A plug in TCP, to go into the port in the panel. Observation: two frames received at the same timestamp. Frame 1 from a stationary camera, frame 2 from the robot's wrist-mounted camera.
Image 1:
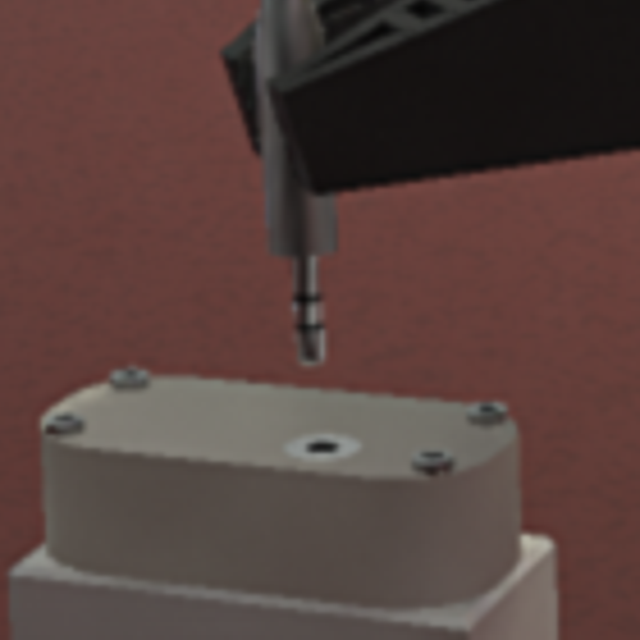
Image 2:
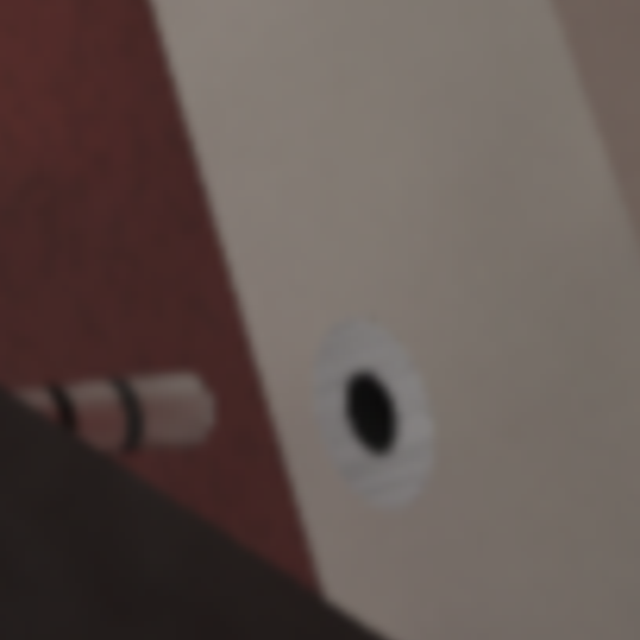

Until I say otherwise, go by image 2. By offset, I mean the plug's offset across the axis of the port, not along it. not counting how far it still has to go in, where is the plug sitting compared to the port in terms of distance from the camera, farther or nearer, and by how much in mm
nearer, 1 mm
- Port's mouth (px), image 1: [322, 447]
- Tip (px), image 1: [311, 362]
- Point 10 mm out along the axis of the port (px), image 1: [318, 367]
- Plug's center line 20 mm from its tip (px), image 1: [300, 201]
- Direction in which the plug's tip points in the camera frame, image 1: [0.07, 1.00, 0.04]
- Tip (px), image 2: [199, 407]
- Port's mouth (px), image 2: [371, 412]
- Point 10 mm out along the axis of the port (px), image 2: [198, 440]
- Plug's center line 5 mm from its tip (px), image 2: [109, 416]
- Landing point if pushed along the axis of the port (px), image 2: [375, 379]
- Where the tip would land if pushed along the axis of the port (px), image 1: [315, 443]
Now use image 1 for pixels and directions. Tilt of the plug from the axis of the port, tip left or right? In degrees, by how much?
1° right
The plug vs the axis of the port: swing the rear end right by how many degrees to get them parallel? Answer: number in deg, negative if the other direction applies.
1
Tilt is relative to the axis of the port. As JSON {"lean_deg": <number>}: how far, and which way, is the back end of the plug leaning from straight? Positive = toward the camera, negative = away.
{"lean_deg": -2}
